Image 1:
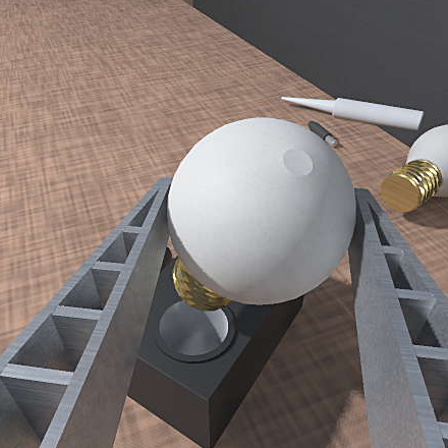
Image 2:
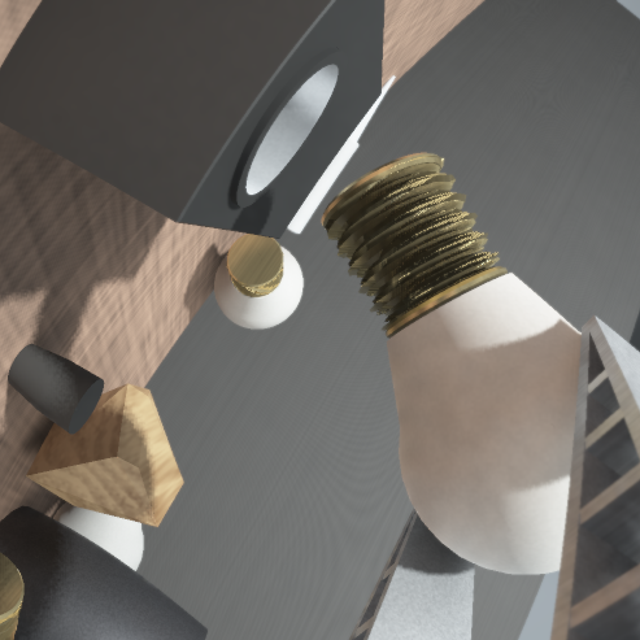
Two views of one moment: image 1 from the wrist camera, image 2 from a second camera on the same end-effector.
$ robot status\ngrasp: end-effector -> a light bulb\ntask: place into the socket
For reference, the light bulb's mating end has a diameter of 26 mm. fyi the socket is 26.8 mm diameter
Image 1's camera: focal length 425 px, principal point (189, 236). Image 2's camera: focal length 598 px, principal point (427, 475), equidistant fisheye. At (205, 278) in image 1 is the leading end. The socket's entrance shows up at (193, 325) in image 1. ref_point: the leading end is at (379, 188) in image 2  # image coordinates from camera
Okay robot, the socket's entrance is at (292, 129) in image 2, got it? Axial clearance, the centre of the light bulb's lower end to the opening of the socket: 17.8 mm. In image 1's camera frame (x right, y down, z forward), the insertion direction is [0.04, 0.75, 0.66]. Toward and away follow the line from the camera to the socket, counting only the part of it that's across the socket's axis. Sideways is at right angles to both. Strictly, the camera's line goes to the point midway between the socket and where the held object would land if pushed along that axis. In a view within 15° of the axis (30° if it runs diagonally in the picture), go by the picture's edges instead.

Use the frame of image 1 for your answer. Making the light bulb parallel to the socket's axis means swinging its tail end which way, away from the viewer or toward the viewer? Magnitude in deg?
25° away
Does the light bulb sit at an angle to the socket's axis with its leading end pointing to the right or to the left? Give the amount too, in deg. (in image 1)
14° left
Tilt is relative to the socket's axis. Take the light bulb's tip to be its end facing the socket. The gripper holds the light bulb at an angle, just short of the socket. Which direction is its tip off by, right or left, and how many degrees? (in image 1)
Left, 14 degrees
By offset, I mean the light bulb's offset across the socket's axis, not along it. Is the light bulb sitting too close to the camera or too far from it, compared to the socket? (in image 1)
Too far
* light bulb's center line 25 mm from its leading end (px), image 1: (224, 254)
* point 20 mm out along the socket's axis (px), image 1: (191, 290)
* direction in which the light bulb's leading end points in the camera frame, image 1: [-0.21, 0.40, 0.89]
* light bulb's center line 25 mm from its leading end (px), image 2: (446, 303)
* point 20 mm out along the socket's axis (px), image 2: (390, 189)
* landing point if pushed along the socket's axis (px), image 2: (299, 139)
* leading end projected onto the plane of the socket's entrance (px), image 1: (206, 309)
